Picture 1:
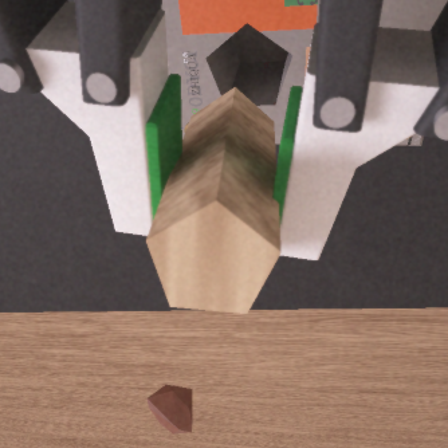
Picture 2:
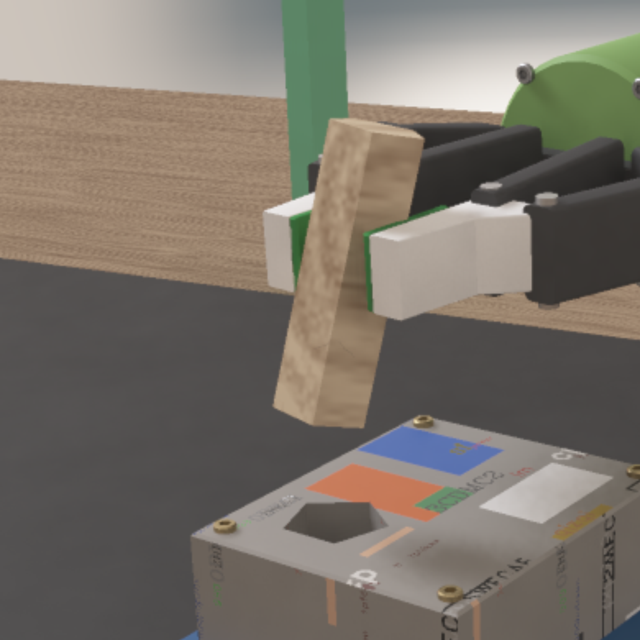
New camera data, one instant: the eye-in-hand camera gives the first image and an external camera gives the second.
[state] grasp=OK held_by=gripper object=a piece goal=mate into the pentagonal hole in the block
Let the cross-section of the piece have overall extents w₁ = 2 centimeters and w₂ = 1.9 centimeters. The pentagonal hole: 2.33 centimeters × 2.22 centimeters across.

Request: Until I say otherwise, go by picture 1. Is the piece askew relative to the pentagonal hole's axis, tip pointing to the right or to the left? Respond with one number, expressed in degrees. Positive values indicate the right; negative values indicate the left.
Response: -3
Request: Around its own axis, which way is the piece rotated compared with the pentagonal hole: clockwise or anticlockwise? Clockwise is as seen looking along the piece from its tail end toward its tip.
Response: Clockwise
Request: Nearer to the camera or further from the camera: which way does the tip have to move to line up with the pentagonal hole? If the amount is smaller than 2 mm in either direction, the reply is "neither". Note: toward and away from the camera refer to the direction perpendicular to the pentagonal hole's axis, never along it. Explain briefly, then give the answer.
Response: Picture 1: tip at [231, 132], pentagonal hole at [248, 71]
Picture 2: tip at [320, 413], pentagonal hole at [336, 520]
Let g be the gap along the axis, d the offset away from picture 1's camera, and s the offset to the right in picture 1
s ≈ 0.4 mm
In picture 1 it looks 14.1 mm out along the axis: 0.44 g + 0.9 d = 14.1
In picture 2 it looks 23.0 mm out along the axis: 0.91 g - 0.21 d - 0.35 s = 23.0
Solving: g = 26.1 mm, d = 2.9 mm
Final answer: Nearer
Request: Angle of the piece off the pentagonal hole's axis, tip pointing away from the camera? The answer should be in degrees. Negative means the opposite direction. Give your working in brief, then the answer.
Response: Tip at [231, 132]
50 mm back along its center line: [217, 226]
If it were straight, that would be at [186, 276]
The difference has a component of 50.1 px nearer to the camera
At about 4.01 px/mm, that's 50.1 / 4.01 = 12.5 mm
Its tail end leans asin(12.5 / 50) = 14° that way, so its tip points further from the camera
Final answer: 14
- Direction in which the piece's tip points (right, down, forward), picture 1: [0.12, -0.60, 0.79]
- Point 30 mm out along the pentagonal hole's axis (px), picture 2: [330, 393]
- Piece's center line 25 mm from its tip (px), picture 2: [343, 302]
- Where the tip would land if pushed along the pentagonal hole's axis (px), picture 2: [326, 524]
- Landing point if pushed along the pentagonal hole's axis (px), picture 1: [247, 81]
